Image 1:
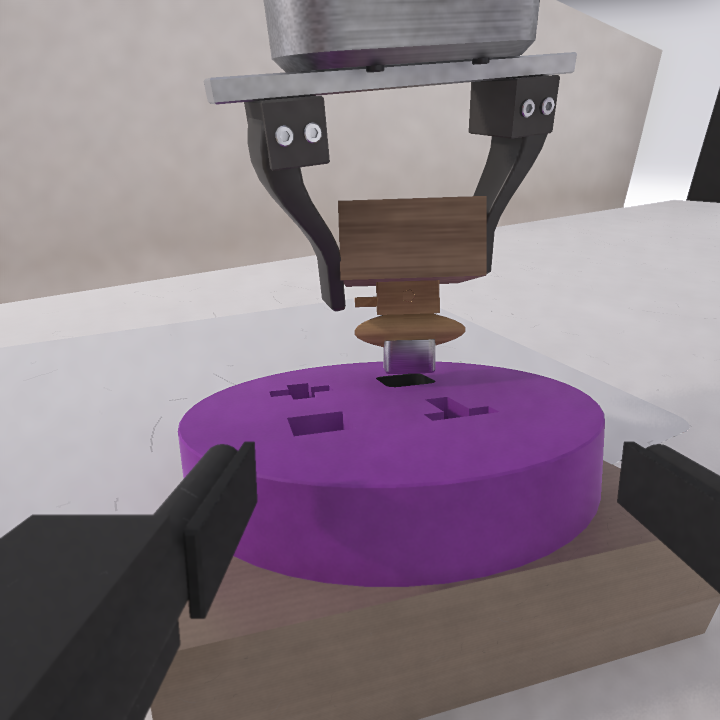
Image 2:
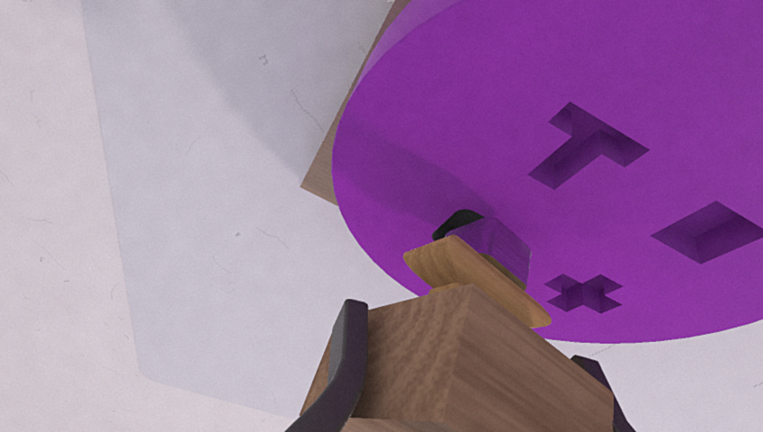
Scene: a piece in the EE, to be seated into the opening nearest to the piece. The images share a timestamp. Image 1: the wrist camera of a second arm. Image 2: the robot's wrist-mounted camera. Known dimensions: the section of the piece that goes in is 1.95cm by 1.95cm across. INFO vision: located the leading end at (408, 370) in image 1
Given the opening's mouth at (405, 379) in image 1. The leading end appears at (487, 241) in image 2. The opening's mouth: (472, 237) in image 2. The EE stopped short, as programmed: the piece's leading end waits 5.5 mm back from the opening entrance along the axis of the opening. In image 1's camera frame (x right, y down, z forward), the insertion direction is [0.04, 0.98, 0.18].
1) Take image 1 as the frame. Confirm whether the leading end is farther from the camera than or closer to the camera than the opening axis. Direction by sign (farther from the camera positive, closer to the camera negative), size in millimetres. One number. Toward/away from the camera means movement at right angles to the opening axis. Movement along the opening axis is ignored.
-7.4
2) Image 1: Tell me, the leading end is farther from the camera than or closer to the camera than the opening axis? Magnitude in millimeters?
closer, 7.4 mm
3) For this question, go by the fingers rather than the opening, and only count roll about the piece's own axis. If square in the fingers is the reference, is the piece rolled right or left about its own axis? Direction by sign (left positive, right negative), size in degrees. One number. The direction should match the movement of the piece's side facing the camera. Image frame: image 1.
20.1
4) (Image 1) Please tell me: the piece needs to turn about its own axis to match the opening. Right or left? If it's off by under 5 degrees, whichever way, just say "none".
right
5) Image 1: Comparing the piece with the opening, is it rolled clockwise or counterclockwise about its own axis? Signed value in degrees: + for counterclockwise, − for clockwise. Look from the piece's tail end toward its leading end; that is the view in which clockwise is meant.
-15.3
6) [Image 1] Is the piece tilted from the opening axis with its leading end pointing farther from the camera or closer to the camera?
closer
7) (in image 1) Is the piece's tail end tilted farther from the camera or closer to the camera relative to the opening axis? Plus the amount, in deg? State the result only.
farther, 4.3 degrees
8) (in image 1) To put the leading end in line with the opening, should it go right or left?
left
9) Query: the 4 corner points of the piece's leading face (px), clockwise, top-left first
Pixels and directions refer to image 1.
(384, 368), (428, 366), (435, 372), (386, 374)
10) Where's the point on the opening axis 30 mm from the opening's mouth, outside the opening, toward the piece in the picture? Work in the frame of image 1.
(403, 307)
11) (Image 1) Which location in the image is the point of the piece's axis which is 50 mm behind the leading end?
(406, 242)
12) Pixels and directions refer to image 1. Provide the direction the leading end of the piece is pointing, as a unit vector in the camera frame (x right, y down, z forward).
[0.03, 0.99, 0.11]
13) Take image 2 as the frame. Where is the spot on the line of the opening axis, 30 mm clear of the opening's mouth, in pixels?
(459, 322)
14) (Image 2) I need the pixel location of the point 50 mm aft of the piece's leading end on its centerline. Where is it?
(452, 413)
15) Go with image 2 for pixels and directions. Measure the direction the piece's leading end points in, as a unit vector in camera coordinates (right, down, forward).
[0.31, -0.76, 0.57]
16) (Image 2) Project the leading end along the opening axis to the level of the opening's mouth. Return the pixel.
(489, 227)
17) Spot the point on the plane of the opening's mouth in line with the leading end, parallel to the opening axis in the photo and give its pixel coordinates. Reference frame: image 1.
(408, 383)
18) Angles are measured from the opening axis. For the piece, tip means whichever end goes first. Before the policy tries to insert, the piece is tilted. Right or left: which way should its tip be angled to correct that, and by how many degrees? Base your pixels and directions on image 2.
Left, 3.6 degrees
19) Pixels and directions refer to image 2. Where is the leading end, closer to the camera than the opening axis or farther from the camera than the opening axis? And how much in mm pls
closer, 5.9 mm
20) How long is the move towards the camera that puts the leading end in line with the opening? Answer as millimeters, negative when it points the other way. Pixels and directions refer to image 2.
-5.9
